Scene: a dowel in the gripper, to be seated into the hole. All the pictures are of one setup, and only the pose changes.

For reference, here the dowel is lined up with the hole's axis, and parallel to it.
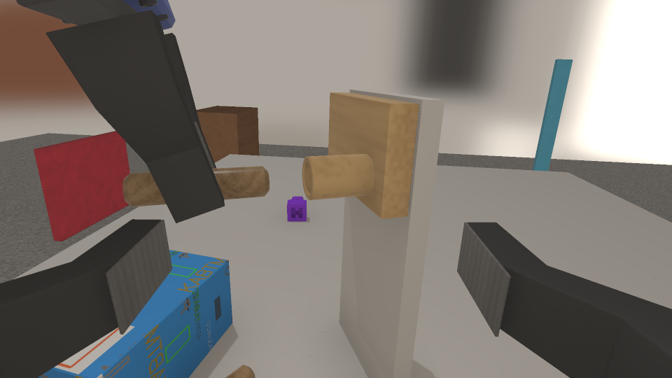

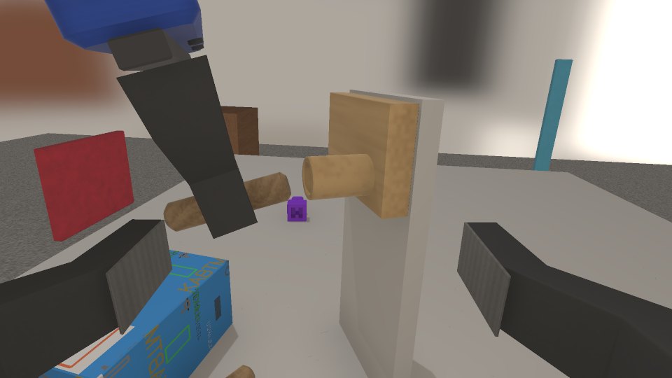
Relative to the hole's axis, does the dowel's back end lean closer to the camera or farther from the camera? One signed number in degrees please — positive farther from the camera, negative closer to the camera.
17.4
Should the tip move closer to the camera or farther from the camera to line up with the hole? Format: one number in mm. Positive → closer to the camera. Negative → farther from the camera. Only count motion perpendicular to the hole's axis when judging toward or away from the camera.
0
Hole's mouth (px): [307, 178]

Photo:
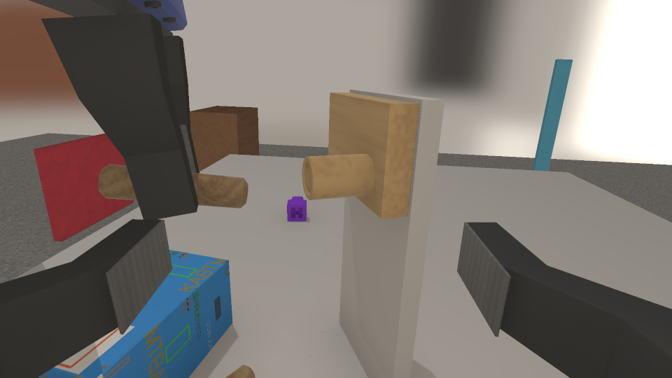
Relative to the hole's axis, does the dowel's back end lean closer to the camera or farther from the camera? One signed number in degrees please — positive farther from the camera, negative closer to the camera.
-0.3
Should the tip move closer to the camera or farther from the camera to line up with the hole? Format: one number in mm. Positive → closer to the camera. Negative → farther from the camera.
3
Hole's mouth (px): [307, 178]

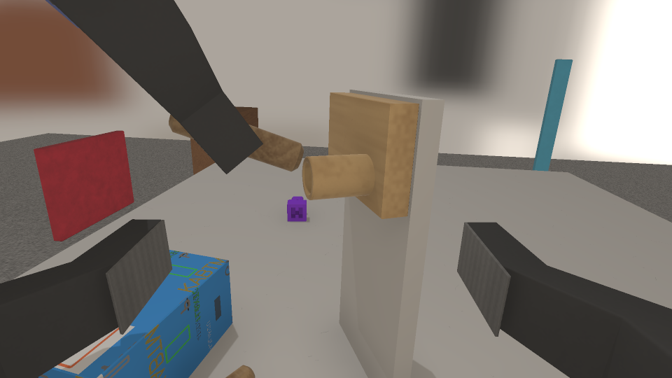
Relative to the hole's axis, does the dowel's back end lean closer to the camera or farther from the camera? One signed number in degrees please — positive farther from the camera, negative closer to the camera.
3.8
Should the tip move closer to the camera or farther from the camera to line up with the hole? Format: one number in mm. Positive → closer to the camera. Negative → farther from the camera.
-2
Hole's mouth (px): [307, 178]

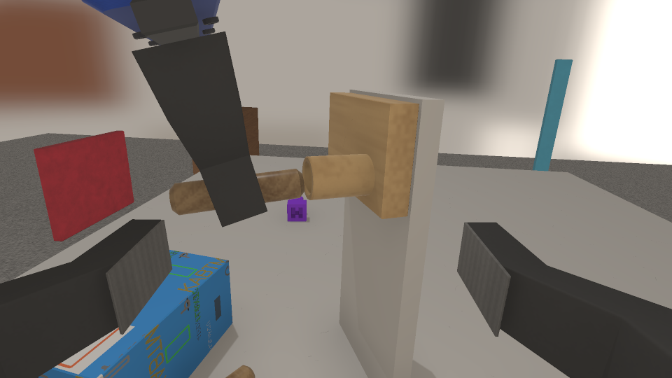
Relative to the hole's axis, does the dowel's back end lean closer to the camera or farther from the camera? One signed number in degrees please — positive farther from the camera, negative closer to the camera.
3.1
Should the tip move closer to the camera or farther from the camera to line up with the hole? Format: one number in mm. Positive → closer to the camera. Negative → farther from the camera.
0
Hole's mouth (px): [307, 178]

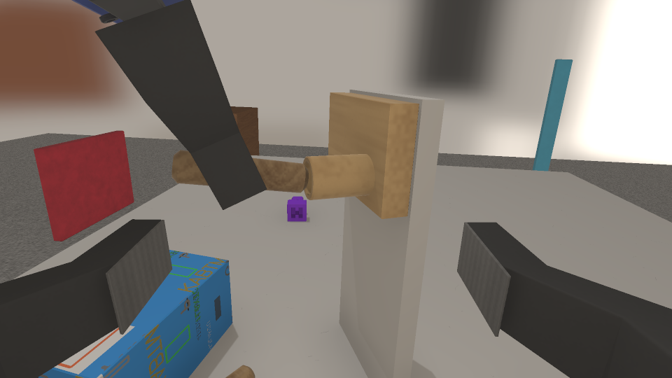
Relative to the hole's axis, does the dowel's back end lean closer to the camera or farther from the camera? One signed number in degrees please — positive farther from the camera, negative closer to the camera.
-2.5
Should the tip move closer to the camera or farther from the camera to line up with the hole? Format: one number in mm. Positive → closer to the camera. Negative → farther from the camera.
0
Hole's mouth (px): [307, 178]
